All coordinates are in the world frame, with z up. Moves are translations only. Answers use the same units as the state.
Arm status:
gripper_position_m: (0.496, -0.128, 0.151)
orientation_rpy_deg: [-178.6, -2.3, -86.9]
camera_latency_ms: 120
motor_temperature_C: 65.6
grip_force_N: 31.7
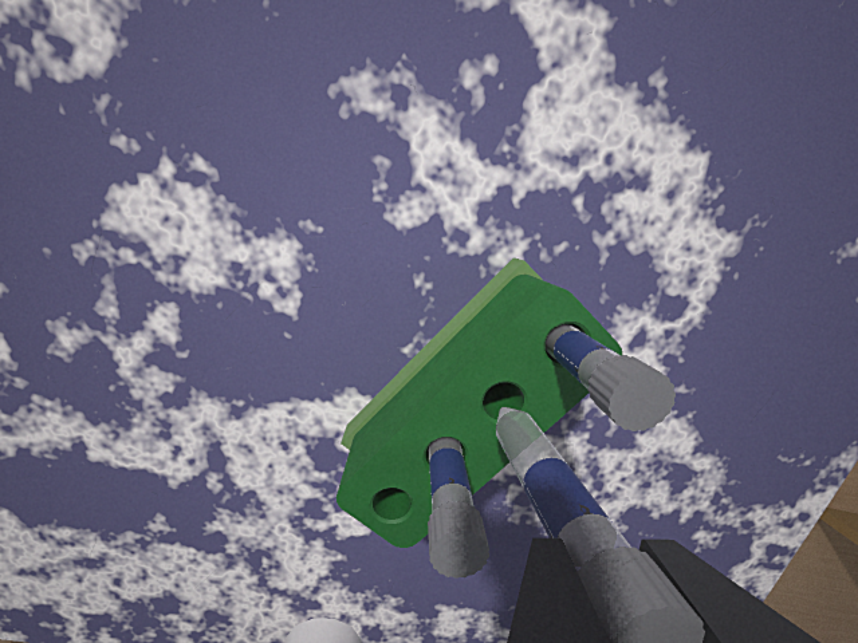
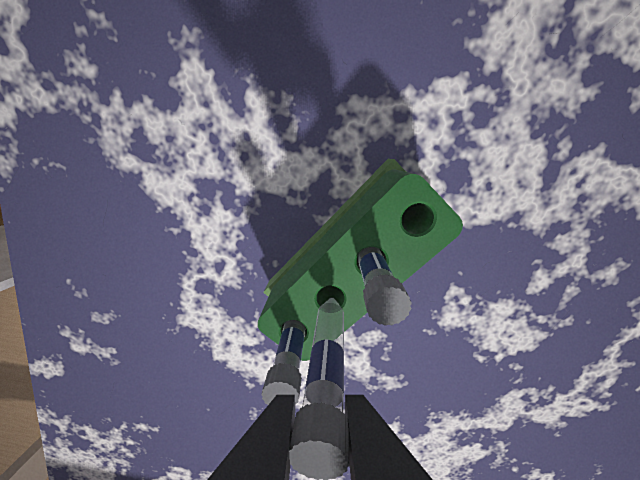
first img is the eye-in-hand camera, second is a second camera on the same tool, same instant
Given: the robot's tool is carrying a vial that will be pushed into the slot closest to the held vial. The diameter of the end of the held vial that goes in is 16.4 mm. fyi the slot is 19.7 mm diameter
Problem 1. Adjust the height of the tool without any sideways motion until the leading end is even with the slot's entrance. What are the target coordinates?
(0.496, -0.128, 0.147)
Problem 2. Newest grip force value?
31.7 N
